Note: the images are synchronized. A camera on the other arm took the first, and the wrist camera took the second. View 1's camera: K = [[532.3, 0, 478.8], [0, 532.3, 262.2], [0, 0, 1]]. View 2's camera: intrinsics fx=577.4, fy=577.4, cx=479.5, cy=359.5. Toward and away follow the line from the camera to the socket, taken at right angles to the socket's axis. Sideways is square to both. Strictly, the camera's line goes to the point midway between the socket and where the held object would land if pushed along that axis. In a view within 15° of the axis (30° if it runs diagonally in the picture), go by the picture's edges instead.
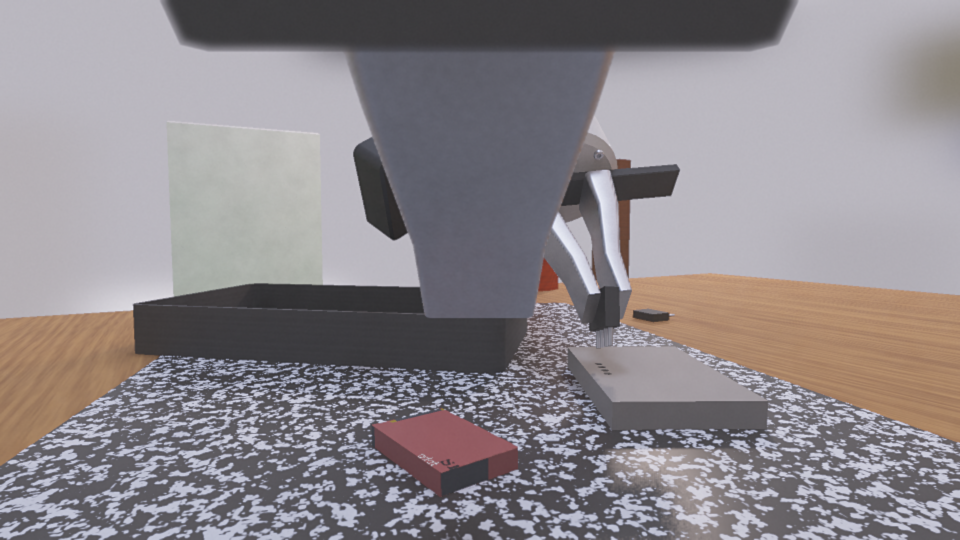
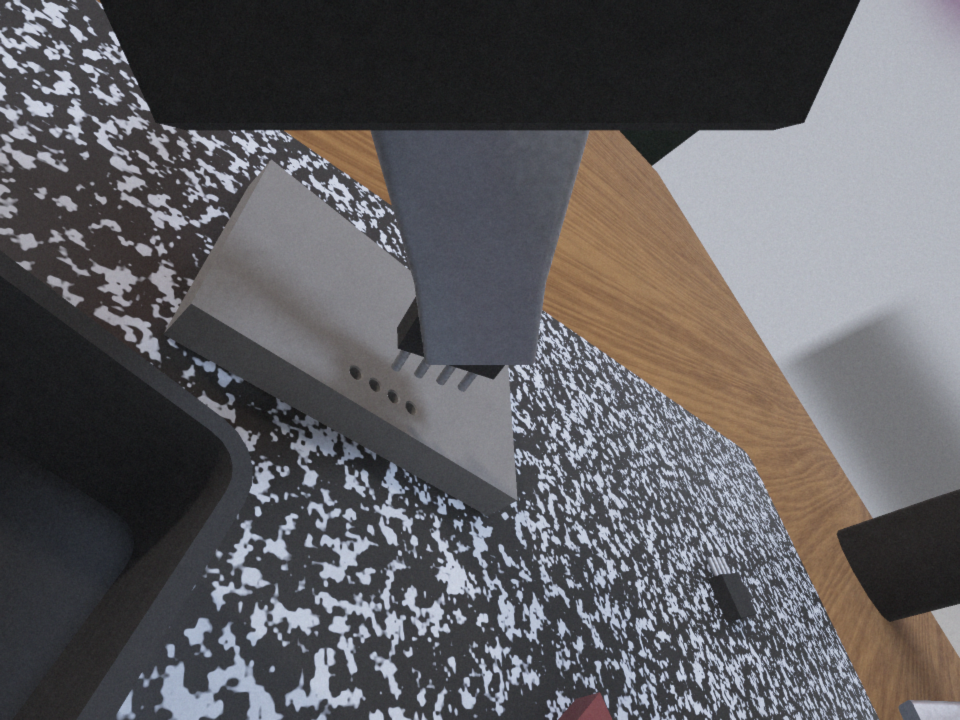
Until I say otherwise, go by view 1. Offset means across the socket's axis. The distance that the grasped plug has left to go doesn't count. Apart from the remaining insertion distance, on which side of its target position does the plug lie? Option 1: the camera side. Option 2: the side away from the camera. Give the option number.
1
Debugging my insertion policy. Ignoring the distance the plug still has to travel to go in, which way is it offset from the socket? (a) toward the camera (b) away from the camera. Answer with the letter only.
a
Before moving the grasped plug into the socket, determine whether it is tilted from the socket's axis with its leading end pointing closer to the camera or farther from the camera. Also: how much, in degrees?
17.1° closer
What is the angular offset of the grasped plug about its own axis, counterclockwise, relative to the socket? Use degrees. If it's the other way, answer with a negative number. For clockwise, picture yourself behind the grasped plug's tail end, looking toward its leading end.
4.6
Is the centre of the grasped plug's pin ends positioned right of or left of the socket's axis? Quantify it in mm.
0.4 mm right
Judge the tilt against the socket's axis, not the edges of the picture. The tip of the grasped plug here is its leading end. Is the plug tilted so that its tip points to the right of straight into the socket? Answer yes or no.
yes
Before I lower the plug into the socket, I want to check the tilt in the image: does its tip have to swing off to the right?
No
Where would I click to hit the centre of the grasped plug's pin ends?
(604, 347)
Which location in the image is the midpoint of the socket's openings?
(603, 368)
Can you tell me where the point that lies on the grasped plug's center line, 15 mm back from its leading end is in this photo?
(603, 311)
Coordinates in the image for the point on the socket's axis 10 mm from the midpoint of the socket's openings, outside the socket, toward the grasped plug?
(603, 345)
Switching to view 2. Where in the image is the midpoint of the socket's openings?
(384, 391)
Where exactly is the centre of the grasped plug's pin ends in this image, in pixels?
(429, 378)
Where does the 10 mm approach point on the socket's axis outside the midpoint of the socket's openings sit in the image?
(416, 367)
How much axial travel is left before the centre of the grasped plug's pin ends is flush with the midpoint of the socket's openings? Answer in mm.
10.1 mm
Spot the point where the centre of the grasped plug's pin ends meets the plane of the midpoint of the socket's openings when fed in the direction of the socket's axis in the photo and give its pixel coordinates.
(397, 400)
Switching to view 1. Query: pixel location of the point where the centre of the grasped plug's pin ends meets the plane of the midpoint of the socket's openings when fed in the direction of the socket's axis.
(603, 370)
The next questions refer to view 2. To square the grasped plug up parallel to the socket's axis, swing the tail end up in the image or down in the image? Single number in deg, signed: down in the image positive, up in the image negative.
15.6
